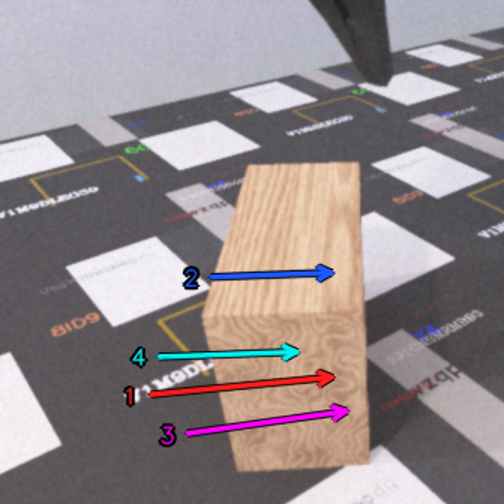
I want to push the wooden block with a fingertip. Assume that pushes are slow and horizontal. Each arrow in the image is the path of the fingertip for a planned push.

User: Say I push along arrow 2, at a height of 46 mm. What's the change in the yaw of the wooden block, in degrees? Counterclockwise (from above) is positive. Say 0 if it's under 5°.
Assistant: -19
